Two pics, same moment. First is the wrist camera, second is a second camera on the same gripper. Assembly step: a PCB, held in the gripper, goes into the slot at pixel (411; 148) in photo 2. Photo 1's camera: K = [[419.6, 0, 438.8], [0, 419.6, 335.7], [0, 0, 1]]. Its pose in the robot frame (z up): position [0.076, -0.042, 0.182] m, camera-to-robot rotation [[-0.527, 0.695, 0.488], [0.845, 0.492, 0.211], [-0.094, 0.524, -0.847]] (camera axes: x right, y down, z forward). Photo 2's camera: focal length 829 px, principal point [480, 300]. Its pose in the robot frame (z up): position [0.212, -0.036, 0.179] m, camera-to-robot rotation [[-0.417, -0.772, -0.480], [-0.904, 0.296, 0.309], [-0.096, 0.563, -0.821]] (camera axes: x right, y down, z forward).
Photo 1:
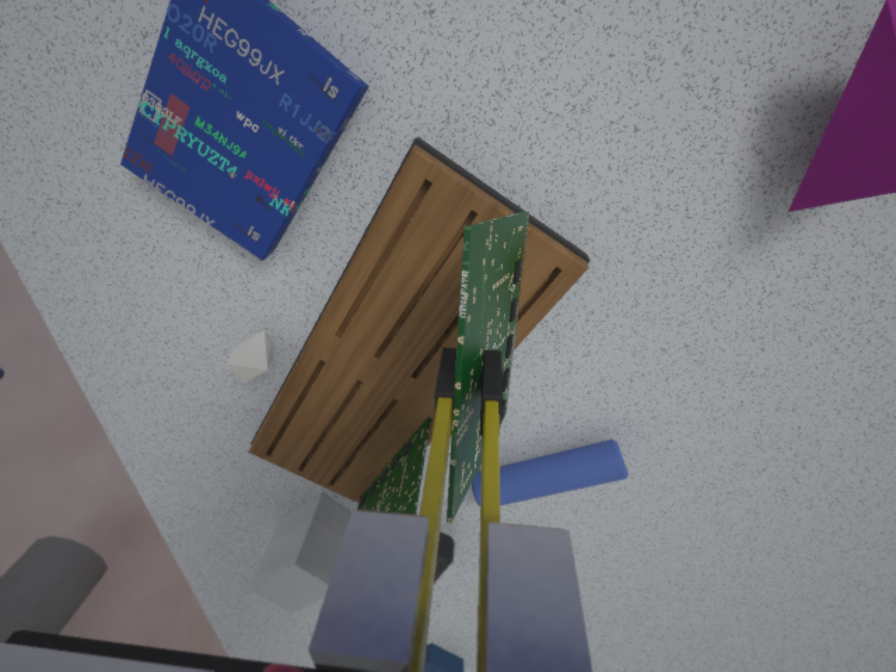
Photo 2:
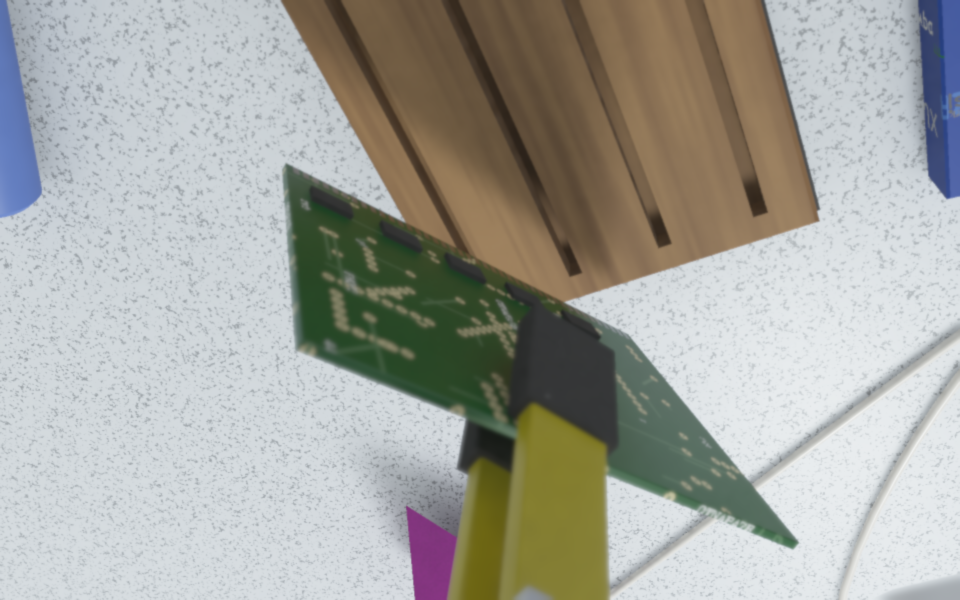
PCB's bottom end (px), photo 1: [515, 320]
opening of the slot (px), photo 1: [498, 339]
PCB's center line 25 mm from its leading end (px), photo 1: [499, 340]
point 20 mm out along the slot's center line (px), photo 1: [499, 365]
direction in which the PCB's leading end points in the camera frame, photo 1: [0.38, -0.31, 0.87]
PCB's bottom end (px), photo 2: [472, 259]
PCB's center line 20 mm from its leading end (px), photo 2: [496, 302]
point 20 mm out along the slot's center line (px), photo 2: [394, 191]
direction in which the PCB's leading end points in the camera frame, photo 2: [-0.23, -0.43, 0.87]
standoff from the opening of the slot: 18.9 mm
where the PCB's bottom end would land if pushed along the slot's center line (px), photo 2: [481, 215]
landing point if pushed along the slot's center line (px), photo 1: [512, 299]
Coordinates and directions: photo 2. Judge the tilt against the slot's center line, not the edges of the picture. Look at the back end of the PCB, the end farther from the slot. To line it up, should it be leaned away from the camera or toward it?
Away
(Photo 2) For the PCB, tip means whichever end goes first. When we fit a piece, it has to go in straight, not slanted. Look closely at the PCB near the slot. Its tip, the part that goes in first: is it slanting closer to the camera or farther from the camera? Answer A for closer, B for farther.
B
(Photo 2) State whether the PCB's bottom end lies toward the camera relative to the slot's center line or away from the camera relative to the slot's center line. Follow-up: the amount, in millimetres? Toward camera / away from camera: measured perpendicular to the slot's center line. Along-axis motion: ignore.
10.8 mm away
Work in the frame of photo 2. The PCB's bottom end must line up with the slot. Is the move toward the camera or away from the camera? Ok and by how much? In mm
10.8 mm toward
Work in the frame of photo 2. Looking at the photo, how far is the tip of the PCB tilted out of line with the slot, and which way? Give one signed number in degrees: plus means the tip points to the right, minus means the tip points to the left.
-16°
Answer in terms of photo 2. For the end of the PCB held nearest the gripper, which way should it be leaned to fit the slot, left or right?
left
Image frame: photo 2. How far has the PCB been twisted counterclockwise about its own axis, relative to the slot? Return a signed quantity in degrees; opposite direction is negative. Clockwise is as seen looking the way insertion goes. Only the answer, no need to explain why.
+32
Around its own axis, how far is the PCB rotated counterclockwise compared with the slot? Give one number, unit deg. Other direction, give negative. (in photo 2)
+32
